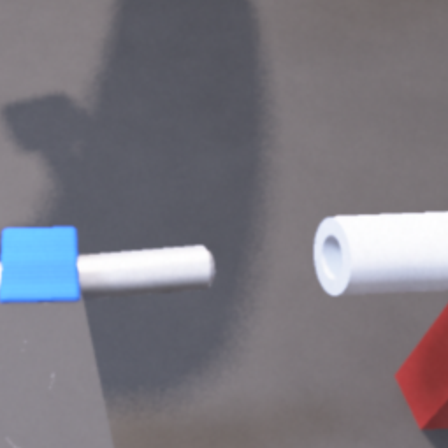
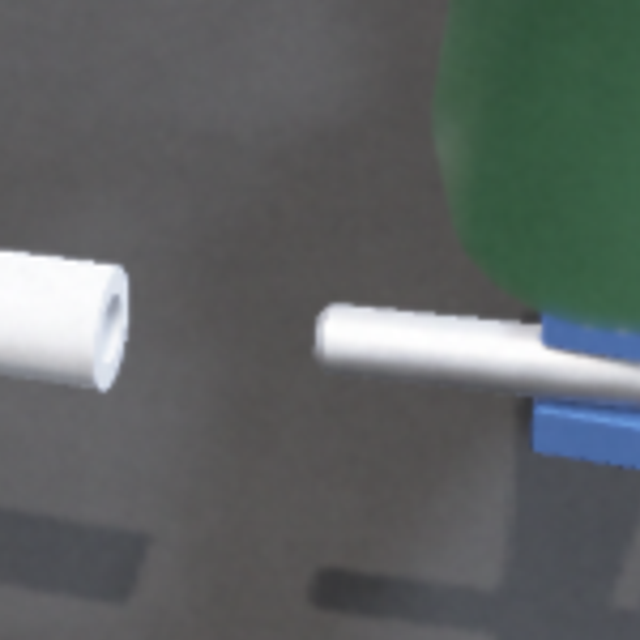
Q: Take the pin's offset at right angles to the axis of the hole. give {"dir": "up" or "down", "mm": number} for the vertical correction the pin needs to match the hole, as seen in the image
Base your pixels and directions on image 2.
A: {"dir": "down", "mm": 3}

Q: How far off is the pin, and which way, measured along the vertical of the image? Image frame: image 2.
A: 3 mm toward the top

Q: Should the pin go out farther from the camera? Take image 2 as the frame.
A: No

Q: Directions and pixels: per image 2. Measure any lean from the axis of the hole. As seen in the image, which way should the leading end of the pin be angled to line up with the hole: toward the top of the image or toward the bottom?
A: top

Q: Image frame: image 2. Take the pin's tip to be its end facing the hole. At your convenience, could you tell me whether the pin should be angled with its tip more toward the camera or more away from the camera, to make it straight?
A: Away

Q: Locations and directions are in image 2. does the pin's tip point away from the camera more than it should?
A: no
